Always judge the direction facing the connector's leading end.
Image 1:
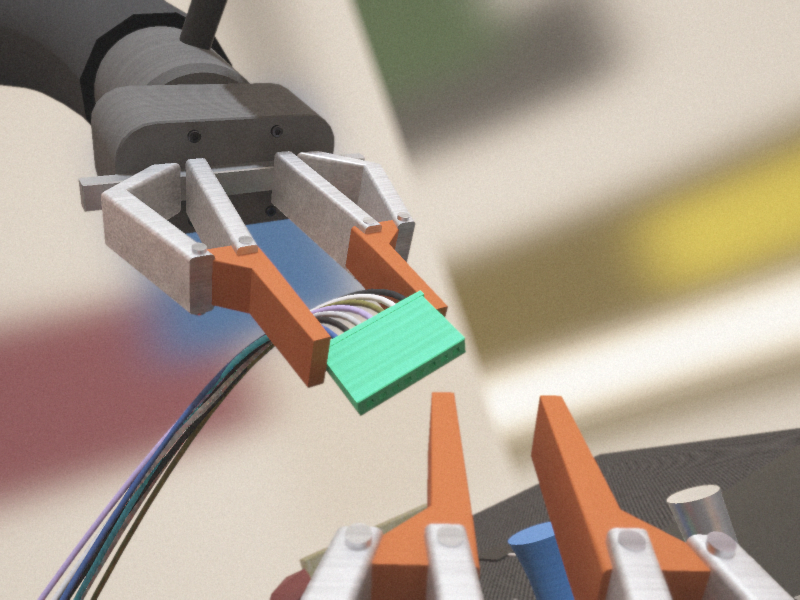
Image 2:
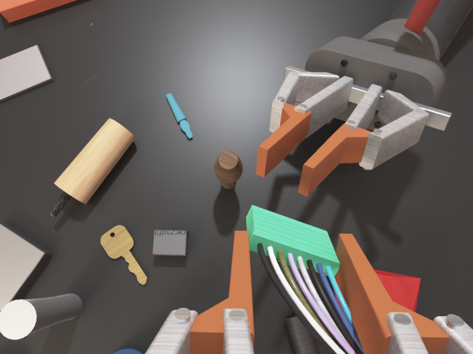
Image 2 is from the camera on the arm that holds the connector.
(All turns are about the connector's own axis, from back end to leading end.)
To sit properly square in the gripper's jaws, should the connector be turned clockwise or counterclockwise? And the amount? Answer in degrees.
clockwise, 20°
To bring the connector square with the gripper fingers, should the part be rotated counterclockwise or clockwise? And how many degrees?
clockwise, 20°
